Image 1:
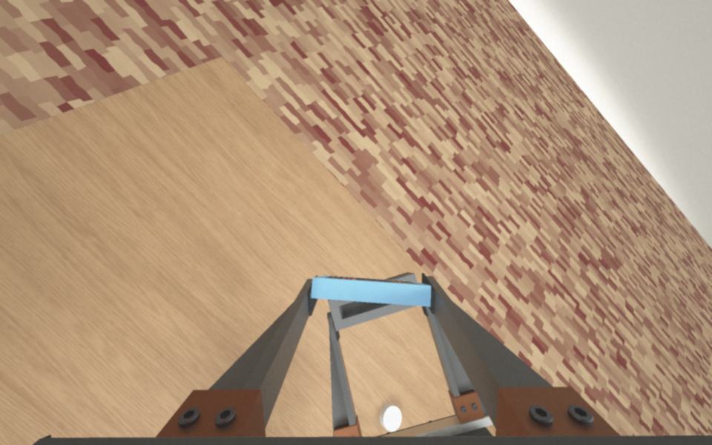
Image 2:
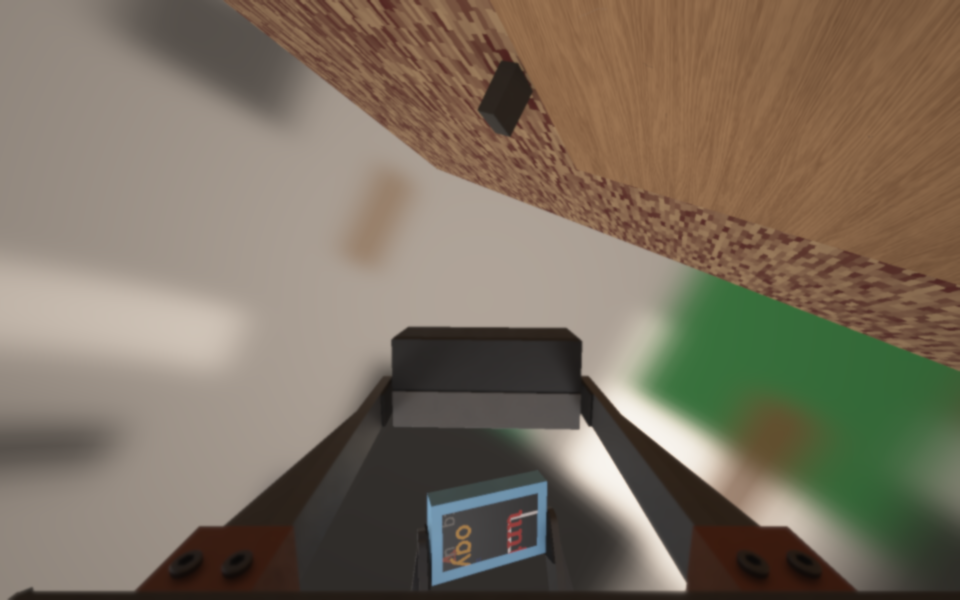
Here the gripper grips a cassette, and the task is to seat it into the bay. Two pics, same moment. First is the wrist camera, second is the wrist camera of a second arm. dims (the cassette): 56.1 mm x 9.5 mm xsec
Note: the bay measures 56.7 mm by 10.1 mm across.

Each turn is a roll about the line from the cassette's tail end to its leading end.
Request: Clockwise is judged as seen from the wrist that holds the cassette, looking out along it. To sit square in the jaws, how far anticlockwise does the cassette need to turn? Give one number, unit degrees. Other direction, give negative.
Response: 5
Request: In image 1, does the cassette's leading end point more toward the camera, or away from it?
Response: away
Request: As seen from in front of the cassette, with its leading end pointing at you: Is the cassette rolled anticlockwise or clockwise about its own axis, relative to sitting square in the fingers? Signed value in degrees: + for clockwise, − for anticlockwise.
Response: -5
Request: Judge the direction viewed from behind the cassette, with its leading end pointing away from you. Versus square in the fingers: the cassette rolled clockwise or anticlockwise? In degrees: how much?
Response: clockwise, 5°
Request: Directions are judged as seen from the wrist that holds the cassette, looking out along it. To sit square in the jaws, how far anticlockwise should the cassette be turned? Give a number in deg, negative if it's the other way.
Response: 5
